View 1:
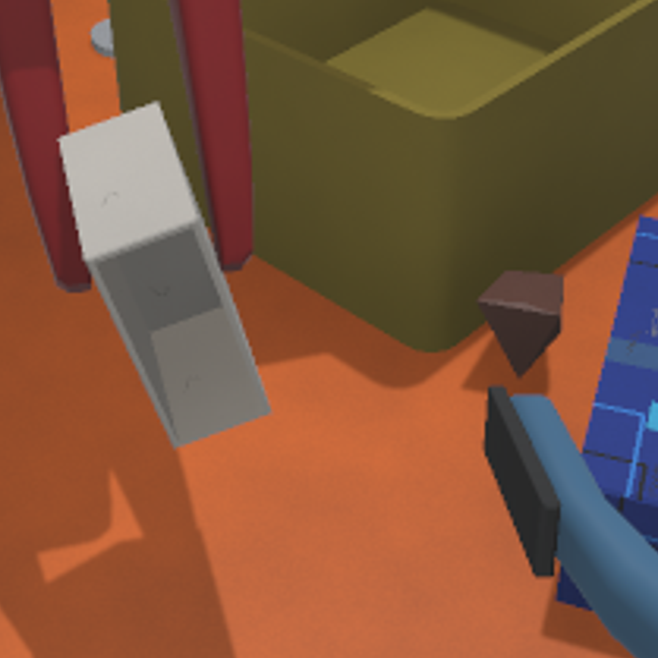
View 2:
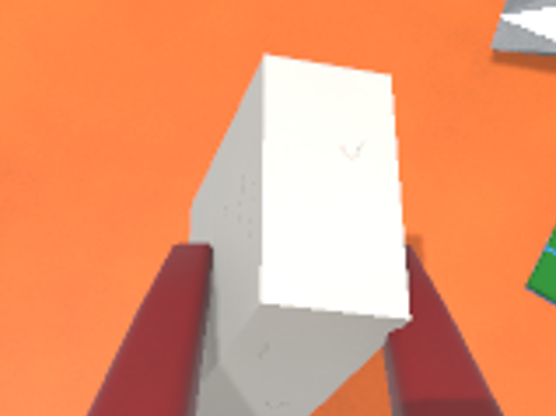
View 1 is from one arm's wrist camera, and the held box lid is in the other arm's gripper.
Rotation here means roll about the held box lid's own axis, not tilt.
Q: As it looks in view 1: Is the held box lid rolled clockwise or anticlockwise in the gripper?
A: anticlockwise
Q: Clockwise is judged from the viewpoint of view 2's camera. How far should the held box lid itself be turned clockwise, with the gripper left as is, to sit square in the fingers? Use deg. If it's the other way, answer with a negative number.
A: -16.2
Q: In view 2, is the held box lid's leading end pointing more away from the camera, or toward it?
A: away
